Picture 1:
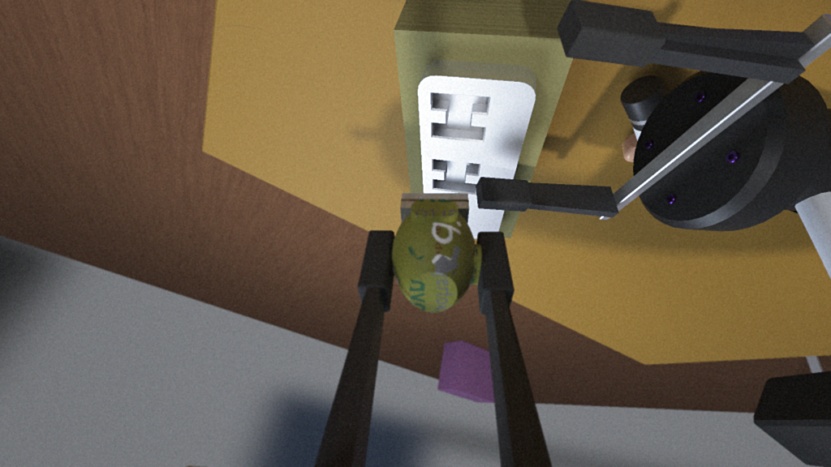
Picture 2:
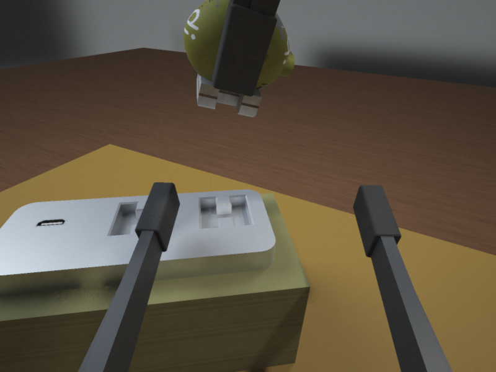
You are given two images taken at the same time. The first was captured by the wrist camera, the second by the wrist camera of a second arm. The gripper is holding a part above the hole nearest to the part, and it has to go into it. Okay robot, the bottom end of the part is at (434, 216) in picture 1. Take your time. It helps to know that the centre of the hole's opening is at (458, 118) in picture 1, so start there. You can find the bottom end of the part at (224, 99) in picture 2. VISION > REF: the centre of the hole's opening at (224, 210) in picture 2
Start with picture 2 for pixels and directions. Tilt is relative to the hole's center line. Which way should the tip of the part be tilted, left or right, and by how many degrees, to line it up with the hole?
Right, 14.7 degrees
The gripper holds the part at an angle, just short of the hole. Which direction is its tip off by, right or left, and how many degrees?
Left, 14.7 degrees
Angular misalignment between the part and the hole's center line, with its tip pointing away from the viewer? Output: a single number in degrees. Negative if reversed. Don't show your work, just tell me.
+8.1
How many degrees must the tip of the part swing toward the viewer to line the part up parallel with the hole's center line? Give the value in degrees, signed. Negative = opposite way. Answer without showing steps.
+8.1
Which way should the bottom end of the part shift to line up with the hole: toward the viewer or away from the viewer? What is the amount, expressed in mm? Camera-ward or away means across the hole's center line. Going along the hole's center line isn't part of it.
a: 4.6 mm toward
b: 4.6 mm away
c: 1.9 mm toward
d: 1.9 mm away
c
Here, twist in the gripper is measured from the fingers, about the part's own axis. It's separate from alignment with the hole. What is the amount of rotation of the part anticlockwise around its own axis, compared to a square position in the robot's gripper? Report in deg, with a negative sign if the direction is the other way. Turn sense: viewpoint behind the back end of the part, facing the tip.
0.0
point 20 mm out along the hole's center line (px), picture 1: (453, 143)
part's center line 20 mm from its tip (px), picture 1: (434, 247)
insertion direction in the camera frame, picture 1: [0.20, -0.84, 0.51]
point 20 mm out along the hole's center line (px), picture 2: (224, 183)
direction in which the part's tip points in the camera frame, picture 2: [-0.29, 0.74, 0.60]
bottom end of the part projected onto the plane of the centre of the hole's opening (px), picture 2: (226, 208)
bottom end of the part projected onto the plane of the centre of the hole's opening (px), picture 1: (455, 117)
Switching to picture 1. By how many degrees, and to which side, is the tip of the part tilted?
7.3° to the left
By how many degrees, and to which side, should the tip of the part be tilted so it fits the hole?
7.3° to the right
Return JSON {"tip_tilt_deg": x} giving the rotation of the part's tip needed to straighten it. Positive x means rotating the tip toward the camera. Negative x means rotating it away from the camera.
{"tip_tilt_deg": 15.1}
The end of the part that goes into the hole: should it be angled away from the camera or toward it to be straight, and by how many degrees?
Toward the camera, 15.1°
